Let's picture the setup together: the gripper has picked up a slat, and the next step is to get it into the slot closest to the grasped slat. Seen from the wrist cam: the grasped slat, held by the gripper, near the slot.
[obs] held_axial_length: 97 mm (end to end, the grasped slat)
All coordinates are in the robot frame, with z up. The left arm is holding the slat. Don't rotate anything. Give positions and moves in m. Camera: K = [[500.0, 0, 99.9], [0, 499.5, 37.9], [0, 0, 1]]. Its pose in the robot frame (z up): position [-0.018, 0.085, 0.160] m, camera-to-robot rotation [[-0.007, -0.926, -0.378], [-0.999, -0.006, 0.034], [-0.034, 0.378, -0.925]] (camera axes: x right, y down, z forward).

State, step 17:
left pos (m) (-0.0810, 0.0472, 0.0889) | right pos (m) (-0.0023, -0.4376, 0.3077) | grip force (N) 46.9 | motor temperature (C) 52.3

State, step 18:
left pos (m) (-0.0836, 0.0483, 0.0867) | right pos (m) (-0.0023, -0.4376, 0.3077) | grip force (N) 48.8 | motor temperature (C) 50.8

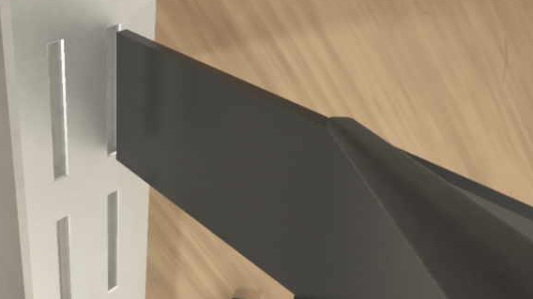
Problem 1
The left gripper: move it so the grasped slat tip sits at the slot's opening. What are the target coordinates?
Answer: (-0.0836, 0.0501, 0.0847)
